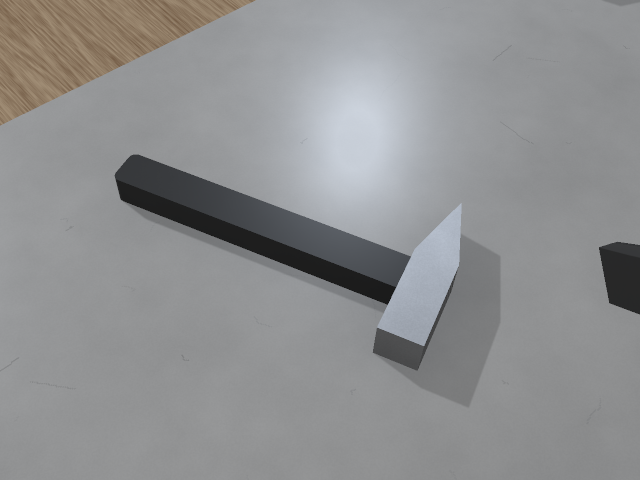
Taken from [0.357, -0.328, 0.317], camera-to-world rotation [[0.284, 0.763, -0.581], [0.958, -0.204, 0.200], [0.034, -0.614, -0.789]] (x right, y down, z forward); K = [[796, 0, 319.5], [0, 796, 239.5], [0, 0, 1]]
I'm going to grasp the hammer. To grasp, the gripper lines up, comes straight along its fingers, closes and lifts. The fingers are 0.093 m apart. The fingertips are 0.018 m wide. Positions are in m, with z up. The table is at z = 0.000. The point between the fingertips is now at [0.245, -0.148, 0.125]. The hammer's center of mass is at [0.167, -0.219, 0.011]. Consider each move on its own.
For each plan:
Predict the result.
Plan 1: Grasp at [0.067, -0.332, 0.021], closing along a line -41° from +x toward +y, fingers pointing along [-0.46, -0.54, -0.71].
It swings in the fingers, since they grip too far from its center of mass.
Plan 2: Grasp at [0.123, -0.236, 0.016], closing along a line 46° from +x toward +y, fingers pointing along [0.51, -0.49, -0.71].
A finger hits the hammer on the way in.
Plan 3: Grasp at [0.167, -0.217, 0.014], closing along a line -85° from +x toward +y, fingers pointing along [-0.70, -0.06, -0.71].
It slips out of the fingers as they lift.
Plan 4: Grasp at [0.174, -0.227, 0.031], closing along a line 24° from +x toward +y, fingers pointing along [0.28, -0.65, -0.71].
The fingers miss it, and close on air.
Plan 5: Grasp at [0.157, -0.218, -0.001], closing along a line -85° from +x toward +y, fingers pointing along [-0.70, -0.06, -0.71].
A finger hits the table on the way in.
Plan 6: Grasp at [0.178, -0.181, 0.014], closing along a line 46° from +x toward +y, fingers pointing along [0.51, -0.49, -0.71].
It's held firmly, and lifts cleanly.
